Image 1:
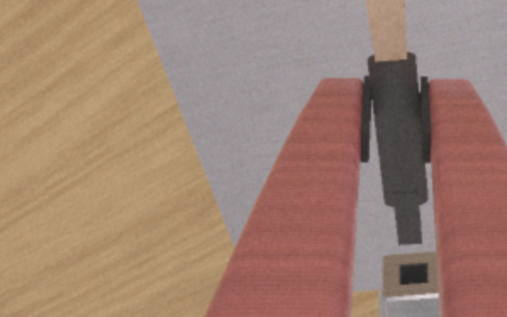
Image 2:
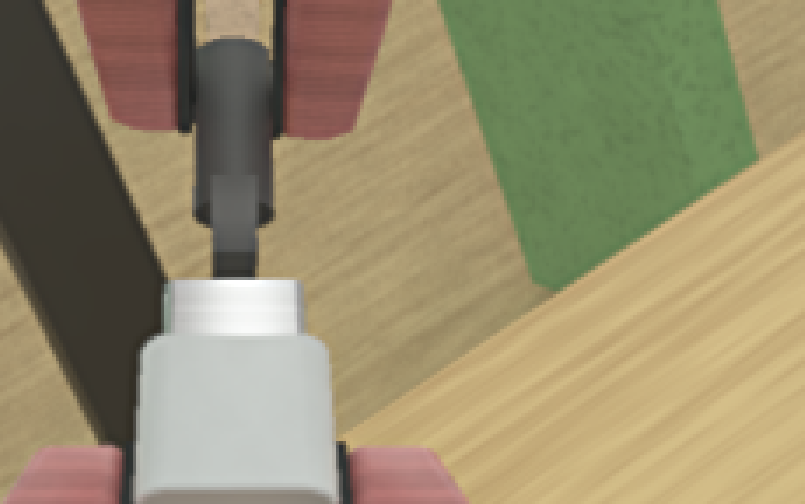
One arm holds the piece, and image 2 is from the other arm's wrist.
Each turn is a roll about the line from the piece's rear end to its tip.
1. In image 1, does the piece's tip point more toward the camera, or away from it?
away
